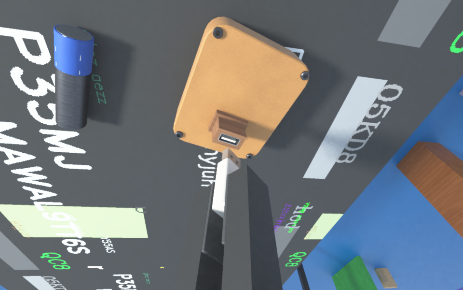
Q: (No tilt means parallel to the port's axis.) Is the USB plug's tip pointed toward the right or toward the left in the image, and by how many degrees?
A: Toward the right, 5°
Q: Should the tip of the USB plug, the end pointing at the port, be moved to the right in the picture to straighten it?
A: No
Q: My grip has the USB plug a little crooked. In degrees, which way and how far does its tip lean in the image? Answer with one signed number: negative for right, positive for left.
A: -5°
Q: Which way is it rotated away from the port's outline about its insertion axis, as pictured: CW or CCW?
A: CW
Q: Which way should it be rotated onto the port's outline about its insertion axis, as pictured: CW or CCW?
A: CCW
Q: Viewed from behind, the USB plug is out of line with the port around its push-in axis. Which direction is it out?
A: Clockwise
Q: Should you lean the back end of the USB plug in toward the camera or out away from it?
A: away
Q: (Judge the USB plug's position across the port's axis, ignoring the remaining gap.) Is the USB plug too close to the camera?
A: No.
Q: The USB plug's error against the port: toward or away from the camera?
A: Away
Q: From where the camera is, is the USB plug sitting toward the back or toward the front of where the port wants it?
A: back
